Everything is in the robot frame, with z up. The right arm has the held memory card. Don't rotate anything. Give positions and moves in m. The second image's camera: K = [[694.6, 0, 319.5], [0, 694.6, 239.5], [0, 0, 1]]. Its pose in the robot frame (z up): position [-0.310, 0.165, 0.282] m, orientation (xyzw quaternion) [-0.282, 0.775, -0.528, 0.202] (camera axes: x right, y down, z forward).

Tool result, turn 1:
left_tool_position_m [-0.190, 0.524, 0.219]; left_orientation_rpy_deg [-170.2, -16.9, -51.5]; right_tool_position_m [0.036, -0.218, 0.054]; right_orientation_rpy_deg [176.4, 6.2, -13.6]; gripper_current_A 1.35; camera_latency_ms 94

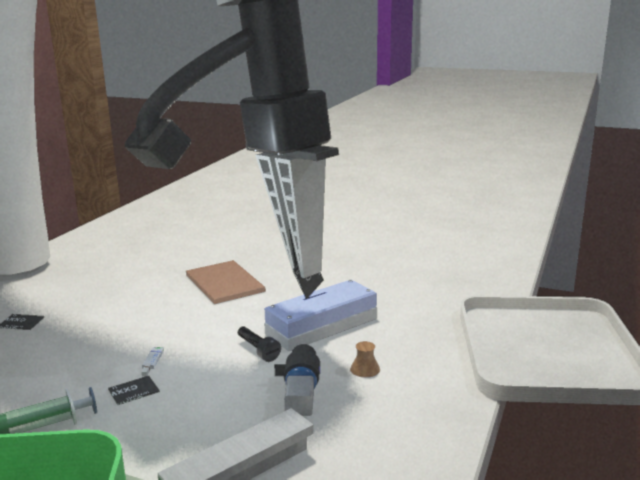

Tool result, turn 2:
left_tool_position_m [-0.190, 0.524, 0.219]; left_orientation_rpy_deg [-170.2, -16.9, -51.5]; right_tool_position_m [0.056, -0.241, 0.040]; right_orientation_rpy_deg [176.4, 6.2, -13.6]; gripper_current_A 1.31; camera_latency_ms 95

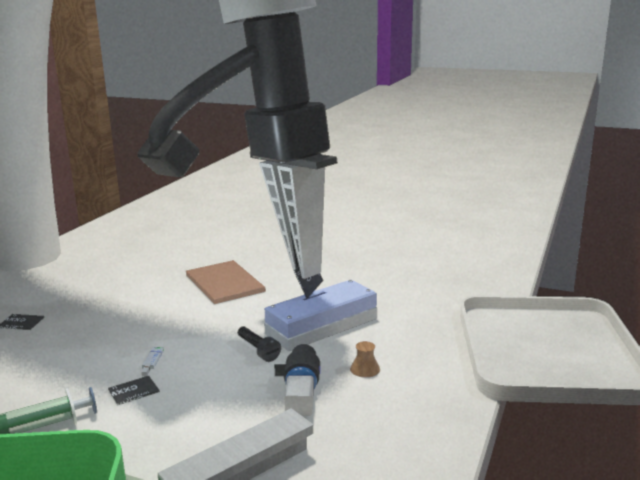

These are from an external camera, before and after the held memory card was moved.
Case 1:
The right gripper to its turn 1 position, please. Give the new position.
[0.036, -0.218, 0.054]
